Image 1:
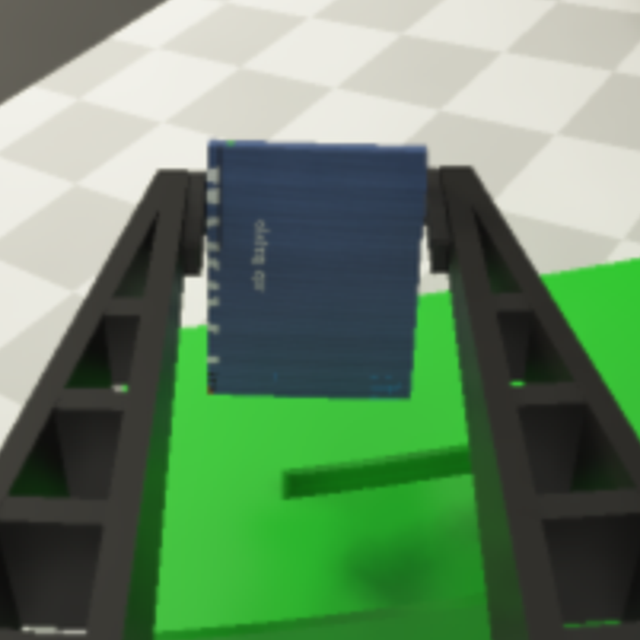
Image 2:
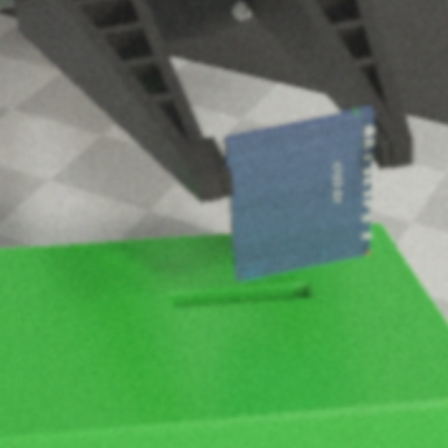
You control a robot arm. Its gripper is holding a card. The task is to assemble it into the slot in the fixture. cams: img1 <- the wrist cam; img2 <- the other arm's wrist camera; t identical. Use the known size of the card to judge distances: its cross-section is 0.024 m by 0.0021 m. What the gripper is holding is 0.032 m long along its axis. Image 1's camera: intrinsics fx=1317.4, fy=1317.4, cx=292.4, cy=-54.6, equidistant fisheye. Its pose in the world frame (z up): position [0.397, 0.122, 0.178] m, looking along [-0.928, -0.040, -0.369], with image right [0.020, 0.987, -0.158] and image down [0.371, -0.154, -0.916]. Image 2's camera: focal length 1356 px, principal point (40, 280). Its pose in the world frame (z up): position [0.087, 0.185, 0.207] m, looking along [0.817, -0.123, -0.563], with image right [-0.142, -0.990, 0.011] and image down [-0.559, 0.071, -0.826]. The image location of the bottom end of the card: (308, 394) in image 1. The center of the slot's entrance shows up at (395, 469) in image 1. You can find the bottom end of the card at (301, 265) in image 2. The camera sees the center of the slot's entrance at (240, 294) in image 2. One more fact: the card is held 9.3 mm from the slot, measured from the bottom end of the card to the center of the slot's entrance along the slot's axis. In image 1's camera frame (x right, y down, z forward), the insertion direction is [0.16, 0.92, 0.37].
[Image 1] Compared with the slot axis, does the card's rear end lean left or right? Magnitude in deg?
right, 11 degrees

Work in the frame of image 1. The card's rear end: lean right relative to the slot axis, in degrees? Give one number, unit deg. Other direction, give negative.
11

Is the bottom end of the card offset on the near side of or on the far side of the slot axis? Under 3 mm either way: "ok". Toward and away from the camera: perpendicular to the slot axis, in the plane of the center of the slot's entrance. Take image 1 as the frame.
far side

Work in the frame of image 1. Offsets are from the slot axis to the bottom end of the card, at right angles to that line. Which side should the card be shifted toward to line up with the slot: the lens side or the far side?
the lens side

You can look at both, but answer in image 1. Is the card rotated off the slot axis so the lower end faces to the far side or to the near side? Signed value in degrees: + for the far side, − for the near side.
-8

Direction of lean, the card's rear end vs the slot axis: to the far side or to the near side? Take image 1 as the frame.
far side
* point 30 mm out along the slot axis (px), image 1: (362, 272)
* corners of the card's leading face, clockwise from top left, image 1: (207, 386), (409, 391), (410, 401), (206, 395)
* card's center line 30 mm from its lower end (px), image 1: (317, 162)
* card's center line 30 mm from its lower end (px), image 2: (298, 133)
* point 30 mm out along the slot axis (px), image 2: (257, 151)
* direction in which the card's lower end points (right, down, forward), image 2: [0.15, 0.70, 0.69]
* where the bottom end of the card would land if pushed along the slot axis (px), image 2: (295, 308)
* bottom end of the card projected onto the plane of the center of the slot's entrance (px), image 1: (320, 449)
